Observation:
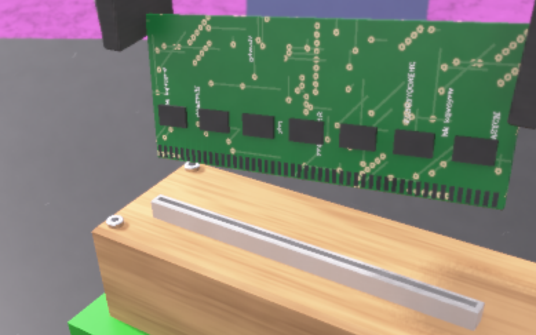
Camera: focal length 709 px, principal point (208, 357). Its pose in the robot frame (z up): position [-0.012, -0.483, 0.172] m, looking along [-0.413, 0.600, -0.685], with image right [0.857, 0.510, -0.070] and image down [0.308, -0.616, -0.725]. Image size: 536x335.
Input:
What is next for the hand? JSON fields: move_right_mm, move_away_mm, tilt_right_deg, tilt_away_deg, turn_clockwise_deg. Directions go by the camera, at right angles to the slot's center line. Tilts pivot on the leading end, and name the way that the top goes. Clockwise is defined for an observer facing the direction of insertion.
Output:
{"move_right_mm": -2.3, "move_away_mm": -5.4, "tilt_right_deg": 0, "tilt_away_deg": -11, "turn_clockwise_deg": 3}

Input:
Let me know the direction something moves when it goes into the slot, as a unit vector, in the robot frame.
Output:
[0.00, 0.00, -1.00]

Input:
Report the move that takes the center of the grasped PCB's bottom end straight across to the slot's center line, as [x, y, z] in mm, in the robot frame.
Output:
[0.2, -5.9, 0.0]

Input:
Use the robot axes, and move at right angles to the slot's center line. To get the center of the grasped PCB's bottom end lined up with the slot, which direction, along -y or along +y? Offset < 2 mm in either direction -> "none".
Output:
-y
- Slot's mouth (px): (298, 245)
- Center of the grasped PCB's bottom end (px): (308, 179)
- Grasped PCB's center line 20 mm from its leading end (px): (310, 100)
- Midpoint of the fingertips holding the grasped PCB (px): (312, 63)
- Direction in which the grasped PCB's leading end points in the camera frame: [0.05, 0.85, 0.53]
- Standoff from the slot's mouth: 1.7 cm
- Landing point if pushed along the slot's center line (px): (307, 234)
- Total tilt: 11°
